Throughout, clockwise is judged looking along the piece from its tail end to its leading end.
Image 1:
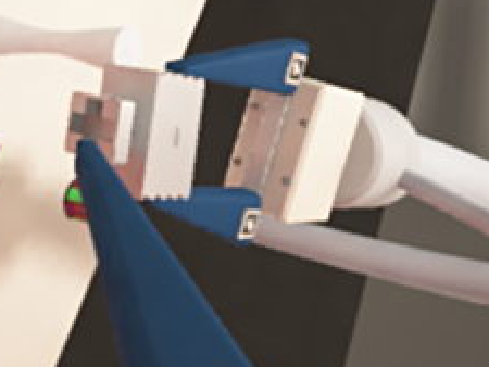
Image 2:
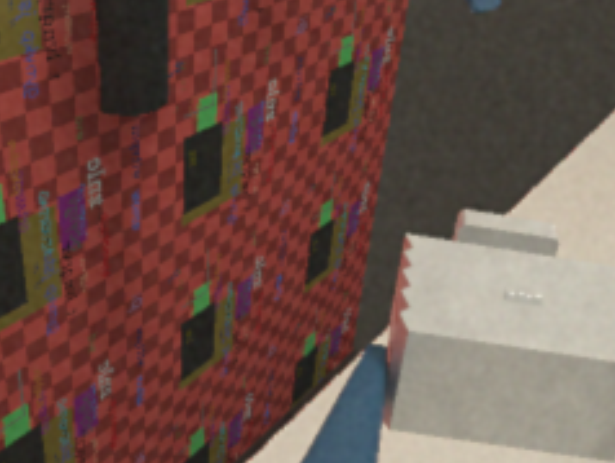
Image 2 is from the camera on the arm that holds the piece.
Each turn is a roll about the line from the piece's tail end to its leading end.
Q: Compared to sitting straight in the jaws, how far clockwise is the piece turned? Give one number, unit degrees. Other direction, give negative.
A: 9
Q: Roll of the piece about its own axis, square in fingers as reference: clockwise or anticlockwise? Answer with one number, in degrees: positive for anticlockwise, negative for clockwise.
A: -9
